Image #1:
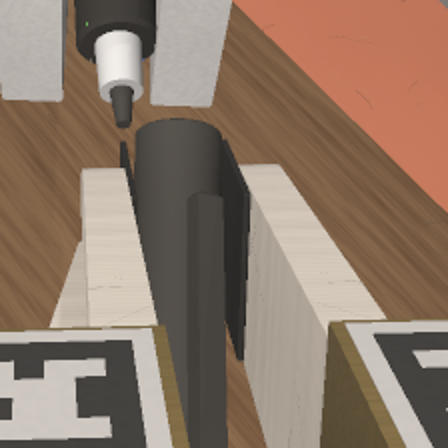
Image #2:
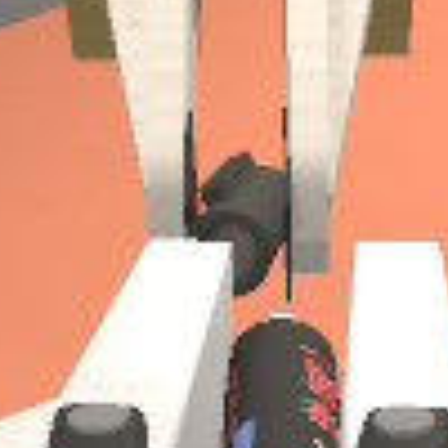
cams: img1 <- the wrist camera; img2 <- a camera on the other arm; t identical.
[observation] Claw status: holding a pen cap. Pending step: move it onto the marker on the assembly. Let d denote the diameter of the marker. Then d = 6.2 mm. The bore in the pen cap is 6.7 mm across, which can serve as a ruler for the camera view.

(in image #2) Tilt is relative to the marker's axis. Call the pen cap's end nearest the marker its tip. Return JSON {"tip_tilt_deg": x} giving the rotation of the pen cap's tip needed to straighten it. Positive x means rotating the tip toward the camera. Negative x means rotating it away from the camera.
{"tip_tilt_deg": -11}

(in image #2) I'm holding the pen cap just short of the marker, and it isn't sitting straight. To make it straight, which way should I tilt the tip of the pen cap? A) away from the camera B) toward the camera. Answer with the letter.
A

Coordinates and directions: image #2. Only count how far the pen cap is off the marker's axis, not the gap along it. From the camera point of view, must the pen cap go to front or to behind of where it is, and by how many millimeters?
To behind, 5.6 mm

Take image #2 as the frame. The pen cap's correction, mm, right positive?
6.1 mm

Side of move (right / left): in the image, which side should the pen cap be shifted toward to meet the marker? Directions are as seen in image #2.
Right

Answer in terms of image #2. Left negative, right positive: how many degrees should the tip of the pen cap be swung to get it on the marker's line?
5°

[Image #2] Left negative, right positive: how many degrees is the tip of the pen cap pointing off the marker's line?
-5°
